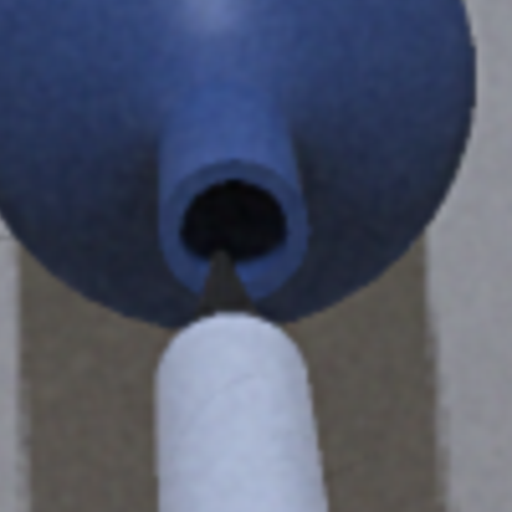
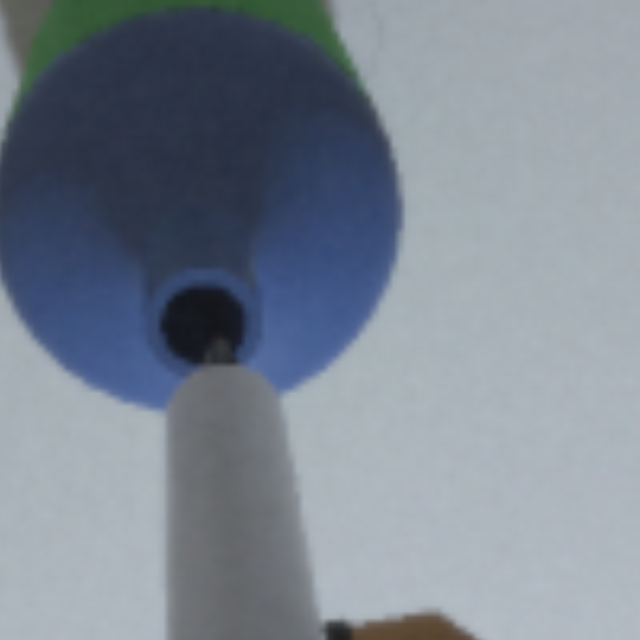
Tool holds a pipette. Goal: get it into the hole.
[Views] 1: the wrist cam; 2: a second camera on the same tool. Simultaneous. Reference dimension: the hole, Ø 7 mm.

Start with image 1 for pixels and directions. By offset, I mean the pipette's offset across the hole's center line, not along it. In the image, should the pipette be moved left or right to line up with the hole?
Right
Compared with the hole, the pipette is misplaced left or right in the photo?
Left
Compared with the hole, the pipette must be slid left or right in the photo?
Right
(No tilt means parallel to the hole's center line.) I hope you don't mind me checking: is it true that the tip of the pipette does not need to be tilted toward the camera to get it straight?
Yes
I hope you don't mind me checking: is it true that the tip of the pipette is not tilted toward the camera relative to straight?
No
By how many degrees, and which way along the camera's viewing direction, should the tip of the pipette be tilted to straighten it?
1.6° away from the camera
